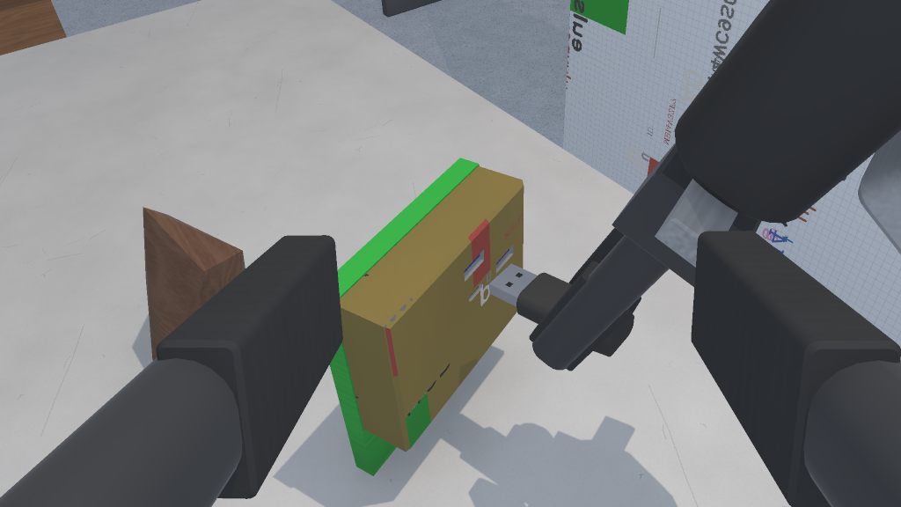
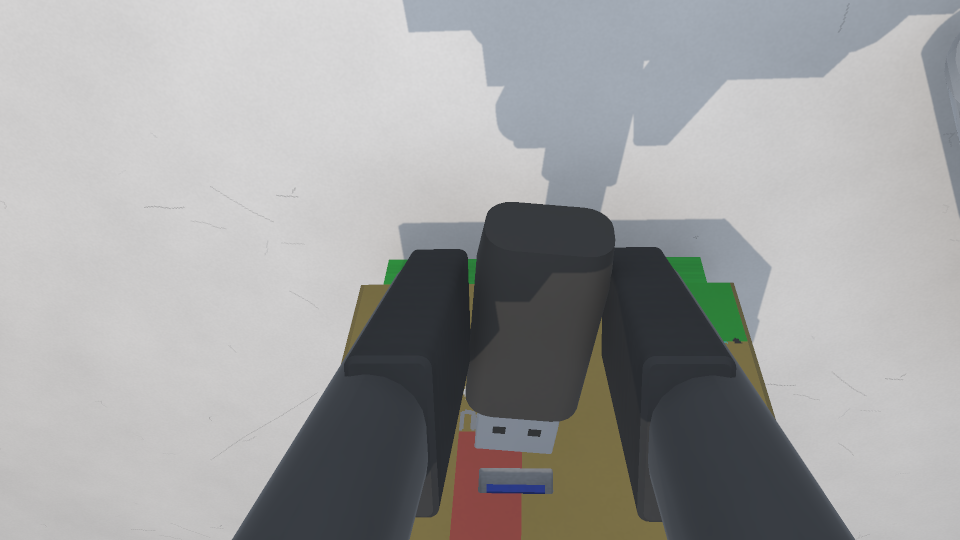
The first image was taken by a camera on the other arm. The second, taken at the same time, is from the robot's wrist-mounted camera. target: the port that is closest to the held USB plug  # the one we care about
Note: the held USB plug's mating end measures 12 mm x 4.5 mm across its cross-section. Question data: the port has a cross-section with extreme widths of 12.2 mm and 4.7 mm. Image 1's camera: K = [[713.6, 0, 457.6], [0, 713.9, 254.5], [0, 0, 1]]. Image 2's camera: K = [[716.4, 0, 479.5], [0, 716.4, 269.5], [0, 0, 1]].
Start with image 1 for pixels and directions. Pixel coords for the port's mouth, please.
[474, 265]
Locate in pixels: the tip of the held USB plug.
[500, 278]
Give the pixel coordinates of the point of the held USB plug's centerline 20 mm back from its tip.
[552, 302]
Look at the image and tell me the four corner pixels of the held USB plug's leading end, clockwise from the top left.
[488, 283], [511, 262], [511, 273], [489, 293]
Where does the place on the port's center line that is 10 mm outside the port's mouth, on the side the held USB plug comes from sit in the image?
[500, 275]
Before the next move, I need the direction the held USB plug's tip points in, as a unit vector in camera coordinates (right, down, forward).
[-0.77, -0.36, 0.53]
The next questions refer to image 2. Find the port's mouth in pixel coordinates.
[515, 480]
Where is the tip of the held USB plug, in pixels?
[513, 439]
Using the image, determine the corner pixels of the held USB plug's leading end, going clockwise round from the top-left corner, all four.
[475, 424], [551, 430], [551, 455], [474, 448]
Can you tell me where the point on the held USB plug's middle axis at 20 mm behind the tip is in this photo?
[527, 359]
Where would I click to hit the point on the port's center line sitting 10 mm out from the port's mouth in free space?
[514, 445]
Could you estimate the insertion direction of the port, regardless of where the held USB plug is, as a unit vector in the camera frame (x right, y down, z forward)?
[0.06, 0.74, 0.67]
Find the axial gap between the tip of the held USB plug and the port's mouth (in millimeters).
9.6
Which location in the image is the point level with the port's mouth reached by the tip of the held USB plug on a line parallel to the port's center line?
[514, 473]
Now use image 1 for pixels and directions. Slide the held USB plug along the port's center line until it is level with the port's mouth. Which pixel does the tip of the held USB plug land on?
[474, 268]
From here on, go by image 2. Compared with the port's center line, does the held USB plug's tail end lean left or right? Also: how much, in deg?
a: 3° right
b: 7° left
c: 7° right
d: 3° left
c
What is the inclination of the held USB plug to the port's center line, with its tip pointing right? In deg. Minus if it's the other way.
-7
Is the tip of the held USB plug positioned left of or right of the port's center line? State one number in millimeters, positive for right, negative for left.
-0.1
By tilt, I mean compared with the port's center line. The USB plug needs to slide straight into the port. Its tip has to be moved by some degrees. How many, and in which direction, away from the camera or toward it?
3 degrees, toward the camera.
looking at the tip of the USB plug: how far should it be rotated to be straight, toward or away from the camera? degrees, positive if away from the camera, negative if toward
-3°
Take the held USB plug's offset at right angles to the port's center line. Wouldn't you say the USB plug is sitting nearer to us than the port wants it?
No
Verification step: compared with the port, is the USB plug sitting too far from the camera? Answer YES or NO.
YES
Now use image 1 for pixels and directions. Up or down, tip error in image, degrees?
Up 4°
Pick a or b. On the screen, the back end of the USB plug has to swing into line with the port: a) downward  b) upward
b
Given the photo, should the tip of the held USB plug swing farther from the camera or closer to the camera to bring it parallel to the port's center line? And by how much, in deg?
6° closer
